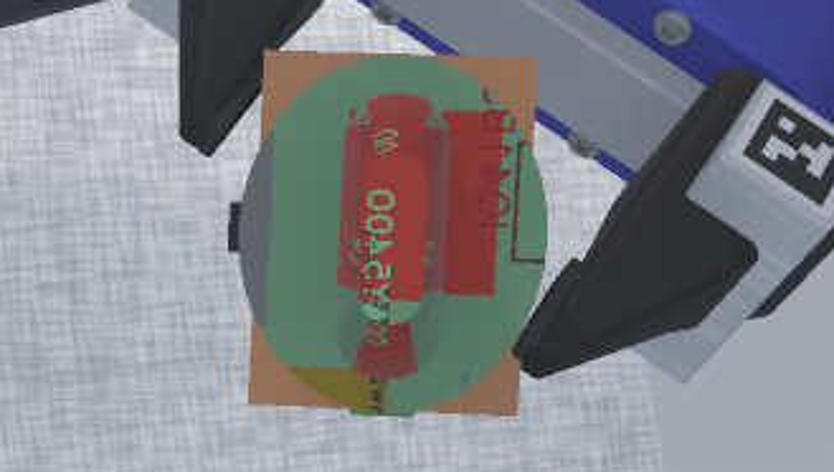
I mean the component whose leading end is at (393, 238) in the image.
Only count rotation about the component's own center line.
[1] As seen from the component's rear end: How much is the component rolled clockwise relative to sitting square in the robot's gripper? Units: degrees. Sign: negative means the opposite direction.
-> 32
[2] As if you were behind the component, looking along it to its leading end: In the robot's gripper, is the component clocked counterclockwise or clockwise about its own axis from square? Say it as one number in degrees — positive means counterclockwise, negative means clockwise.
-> -32
